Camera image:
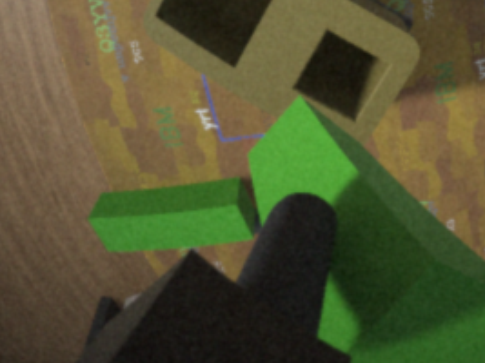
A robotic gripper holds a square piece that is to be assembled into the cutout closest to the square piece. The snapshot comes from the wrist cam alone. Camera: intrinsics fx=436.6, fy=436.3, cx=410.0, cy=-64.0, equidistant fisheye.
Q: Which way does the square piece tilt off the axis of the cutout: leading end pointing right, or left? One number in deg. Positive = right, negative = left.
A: -15
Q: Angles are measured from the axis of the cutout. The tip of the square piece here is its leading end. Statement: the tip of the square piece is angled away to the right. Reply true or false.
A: false
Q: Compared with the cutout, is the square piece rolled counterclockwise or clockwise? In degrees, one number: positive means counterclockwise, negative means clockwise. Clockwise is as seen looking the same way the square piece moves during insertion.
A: -13
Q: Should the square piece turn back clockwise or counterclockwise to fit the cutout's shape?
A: counterclockwise
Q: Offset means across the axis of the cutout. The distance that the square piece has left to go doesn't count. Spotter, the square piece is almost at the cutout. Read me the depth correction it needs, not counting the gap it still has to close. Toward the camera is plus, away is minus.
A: +19.7 mm
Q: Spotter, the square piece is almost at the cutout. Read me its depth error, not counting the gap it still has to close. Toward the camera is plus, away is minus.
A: -19.7 mm
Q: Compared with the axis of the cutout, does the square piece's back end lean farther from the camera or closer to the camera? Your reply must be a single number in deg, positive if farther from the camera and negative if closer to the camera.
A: -9
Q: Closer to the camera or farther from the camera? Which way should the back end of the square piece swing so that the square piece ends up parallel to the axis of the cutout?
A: farther
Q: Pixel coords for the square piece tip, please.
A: (304, 148)
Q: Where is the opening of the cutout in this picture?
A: (341, 77)
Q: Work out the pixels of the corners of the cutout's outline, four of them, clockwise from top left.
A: (328, 29), (390, 64), (355, 120), (294, 88)
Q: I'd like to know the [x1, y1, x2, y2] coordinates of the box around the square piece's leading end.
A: [247, 94, 359, 197]
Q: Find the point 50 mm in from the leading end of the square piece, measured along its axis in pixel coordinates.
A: (334, 200)
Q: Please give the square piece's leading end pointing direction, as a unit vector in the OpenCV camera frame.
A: [-0.40, 0.11, 0.91]
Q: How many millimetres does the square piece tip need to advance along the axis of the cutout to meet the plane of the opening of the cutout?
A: Hard to tell from this far: about 27 to 51 mm. A closer look would help.
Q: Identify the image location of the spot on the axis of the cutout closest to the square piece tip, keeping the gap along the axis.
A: (341, 111)
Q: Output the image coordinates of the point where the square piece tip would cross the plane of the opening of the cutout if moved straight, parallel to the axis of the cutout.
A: (311, 108)
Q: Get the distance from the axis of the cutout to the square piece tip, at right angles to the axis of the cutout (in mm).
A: 23.8 mm
